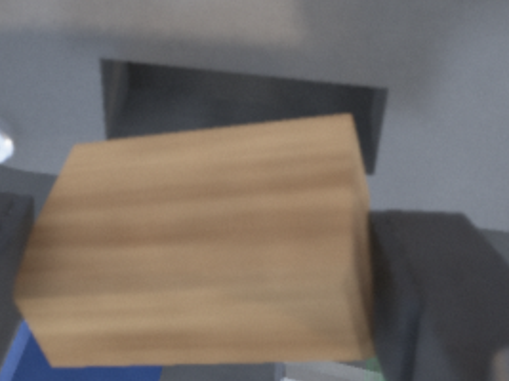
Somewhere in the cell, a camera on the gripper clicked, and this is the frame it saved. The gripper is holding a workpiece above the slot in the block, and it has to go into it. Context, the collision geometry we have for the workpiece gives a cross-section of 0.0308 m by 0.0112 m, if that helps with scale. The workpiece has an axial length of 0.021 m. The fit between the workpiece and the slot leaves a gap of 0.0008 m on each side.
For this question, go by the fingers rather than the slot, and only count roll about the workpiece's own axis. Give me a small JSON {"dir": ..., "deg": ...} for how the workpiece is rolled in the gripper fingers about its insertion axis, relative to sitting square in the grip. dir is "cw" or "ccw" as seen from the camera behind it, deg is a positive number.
{"dir": "ccw", "deg": 18}

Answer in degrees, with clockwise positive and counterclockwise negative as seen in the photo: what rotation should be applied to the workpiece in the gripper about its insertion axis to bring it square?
+18°

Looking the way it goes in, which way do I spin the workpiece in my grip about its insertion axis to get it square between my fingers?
Clockwise

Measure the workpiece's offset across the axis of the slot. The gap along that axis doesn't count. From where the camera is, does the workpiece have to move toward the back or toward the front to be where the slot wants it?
front

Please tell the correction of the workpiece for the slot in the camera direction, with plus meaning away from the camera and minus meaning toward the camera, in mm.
-2.0 mm

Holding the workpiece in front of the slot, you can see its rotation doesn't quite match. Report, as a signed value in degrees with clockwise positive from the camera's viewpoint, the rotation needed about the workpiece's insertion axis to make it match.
+16 degrees

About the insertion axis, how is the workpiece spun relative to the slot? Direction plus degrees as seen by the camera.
CCW 16°

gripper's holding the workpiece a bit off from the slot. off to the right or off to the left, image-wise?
to the left
